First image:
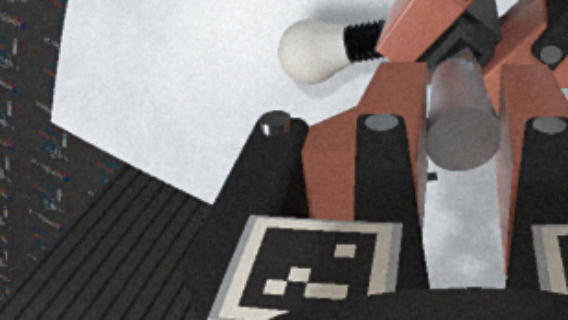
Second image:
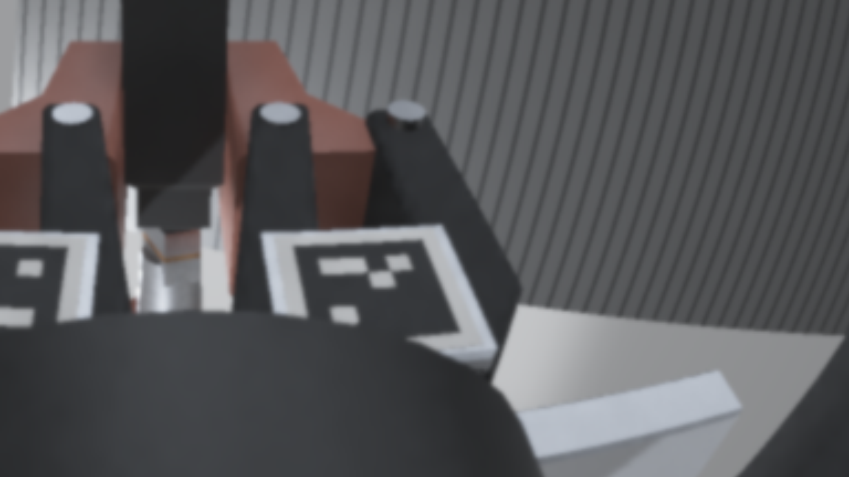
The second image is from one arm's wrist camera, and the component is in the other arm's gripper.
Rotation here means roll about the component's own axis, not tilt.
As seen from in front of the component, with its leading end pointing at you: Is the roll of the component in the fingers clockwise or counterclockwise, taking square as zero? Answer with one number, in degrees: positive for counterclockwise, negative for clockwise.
-31.1
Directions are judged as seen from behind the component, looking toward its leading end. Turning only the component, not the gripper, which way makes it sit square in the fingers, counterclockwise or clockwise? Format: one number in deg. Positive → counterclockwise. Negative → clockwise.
-31.1
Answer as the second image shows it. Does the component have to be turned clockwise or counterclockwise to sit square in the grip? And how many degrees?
counterclockwise, 31.1 deg
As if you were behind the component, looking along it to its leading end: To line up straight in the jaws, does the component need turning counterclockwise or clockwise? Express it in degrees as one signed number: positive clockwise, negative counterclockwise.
31.1
